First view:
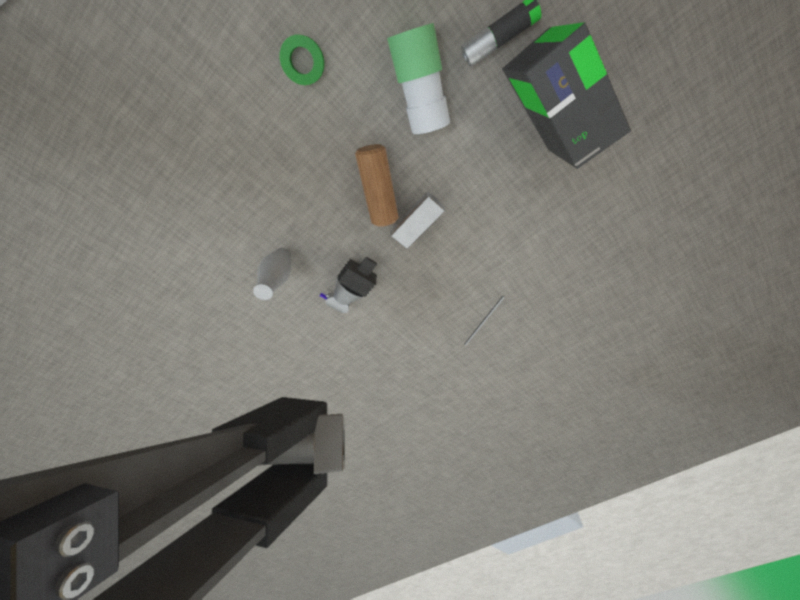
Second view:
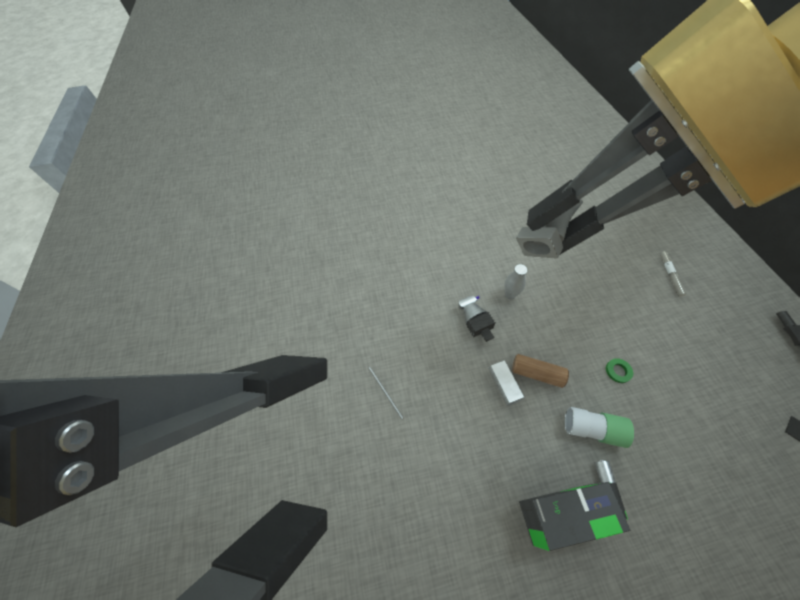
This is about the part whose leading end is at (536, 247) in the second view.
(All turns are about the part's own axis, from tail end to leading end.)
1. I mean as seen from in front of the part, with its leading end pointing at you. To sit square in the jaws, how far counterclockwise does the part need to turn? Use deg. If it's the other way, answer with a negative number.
24
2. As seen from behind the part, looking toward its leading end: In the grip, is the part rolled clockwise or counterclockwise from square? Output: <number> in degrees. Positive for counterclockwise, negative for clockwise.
24
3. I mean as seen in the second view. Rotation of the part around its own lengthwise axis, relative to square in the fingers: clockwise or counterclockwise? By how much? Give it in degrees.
clockwise, 24°
